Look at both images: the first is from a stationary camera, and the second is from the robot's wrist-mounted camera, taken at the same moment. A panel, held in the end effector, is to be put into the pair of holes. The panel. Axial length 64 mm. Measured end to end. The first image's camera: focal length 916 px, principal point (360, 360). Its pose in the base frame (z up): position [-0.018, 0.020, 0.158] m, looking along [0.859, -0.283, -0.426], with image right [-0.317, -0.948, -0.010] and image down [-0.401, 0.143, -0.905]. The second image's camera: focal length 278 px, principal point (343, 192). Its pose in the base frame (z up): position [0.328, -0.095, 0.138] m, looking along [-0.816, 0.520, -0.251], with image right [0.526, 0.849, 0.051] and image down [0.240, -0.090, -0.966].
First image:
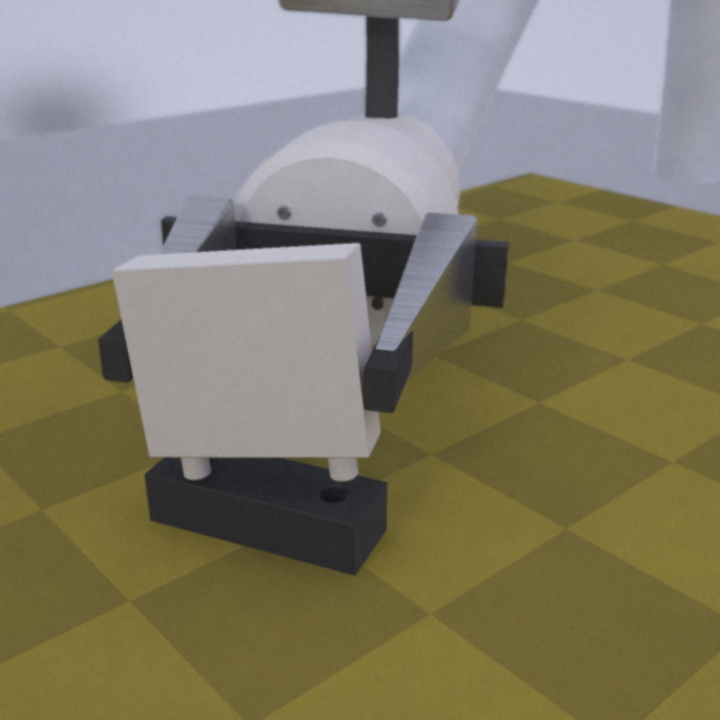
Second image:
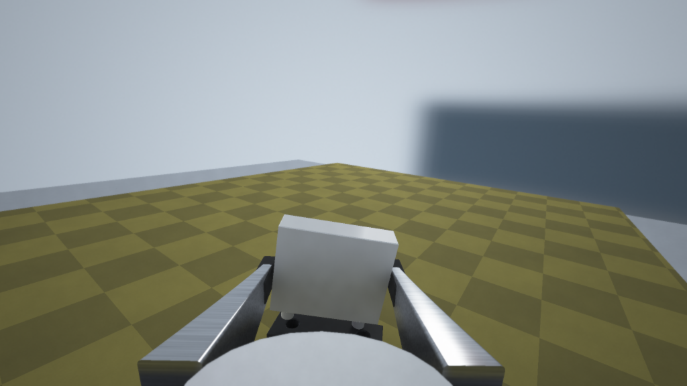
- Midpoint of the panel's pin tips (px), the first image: (269, 475)
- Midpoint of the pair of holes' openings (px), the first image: (264, 477)
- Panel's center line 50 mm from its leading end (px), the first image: (243, 306)
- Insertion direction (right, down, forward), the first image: [0.01, 0.90, 0.43]
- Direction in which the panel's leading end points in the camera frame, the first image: [0.11, 0.94, 0.33]
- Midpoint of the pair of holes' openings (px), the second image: (326, 329)
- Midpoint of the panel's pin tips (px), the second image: (322, 320)
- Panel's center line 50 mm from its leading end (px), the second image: (335, 250)
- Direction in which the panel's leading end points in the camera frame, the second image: [-0.17, 0.93, 0.32]
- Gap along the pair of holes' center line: 3.1 mm
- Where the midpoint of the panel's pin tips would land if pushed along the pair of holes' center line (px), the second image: (322, 324)
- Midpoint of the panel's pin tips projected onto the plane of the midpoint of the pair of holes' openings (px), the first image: (270, 484)
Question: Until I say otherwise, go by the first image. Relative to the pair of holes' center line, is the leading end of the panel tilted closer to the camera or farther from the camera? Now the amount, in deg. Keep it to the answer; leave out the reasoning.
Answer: Closer, 6°
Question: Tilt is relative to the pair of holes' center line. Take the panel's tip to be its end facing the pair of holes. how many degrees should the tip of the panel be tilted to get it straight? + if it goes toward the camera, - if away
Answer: -6°
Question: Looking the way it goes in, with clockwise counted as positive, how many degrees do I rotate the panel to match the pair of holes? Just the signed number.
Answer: +11
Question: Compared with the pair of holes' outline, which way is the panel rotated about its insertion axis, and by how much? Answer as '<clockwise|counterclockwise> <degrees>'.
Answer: counterclockwise 11
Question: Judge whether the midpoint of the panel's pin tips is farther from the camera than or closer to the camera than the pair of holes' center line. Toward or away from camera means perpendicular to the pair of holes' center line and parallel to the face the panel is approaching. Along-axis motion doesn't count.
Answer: Closer
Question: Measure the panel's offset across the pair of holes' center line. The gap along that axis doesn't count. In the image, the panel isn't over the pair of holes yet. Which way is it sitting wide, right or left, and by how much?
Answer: Right, 1.5 mm
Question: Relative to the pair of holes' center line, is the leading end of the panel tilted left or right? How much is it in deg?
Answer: Right, 5°
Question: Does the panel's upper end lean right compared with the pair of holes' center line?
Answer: No
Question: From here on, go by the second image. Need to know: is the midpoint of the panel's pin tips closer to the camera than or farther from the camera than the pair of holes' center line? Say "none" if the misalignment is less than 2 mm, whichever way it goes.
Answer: Farther
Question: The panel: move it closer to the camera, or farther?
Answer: Closer
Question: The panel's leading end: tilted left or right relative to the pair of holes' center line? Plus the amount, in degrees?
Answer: Left, 7°
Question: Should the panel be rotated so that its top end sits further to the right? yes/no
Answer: no
